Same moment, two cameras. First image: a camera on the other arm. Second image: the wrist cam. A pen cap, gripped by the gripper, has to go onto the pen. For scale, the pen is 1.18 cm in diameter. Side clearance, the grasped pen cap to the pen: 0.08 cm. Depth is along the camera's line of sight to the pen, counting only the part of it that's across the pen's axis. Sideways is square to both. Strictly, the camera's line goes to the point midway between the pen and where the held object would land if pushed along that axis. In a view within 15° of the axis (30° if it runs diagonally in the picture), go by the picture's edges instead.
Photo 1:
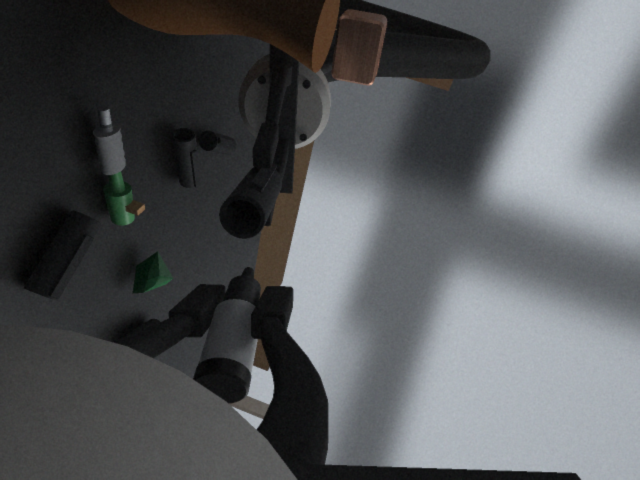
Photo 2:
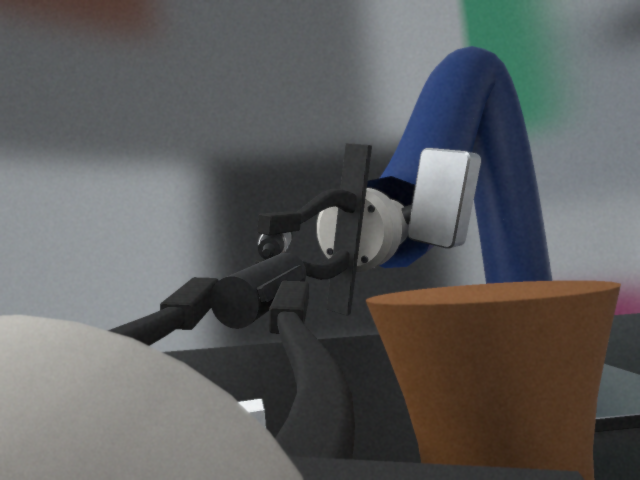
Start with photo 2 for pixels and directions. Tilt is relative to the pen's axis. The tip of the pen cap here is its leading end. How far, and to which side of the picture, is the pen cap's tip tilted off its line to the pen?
14° to the right

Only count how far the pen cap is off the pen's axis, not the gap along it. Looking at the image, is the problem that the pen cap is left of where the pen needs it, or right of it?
It's right of it.

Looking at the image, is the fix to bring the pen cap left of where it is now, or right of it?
The fix is to bring it left.

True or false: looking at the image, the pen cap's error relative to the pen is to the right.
True
